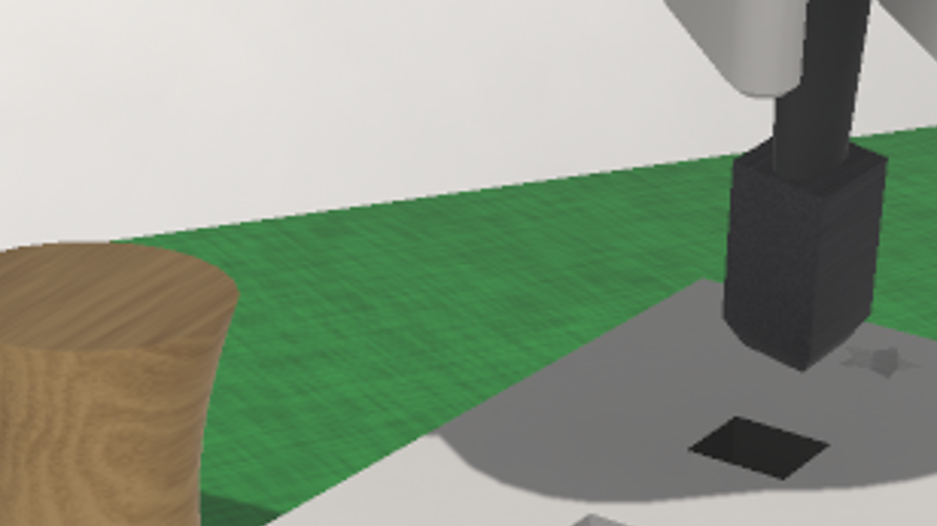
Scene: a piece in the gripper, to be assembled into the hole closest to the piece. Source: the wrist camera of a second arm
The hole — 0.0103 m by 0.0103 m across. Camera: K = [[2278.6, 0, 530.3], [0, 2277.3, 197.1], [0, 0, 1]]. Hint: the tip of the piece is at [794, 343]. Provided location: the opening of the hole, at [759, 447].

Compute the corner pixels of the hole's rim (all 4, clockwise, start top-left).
[686, 450], [736, 415], [831, 444], [783, 480]
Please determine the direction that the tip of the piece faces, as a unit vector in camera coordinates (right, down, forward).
[-0.01, 0.86, 0.51]
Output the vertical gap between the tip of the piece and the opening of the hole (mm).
11
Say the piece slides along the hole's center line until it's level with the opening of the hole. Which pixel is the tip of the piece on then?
[783, 449]
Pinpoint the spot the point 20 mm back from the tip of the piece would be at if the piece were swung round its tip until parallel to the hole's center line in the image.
[815, 139]
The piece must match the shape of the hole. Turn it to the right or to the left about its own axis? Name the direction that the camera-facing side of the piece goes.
Right
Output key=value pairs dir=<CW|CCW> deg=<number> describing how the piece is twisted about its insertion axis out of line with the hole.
dir=CW deg=9
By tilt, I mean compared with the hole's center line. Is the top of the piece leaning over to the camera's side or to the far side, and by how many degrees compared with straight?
To the camera's side, 13 degrees.
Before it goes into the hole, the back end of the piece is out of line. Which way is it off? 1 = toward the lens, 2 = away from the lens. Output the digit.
1
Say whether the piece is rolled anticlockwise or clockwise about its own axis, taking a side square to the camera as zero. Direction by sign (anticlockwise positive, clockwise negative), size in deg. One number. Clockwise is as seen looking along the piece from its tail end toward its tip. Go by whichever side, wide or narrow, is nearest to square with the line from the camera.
-33
